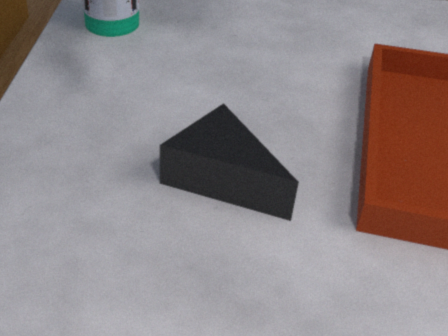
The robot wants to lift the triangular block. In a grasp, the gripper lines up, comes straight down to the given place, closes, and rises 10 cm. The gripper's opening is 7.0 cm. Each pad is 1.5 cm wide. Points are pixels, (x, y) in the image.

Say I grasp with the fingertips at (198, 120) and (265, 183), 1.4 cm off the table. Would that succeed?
No.
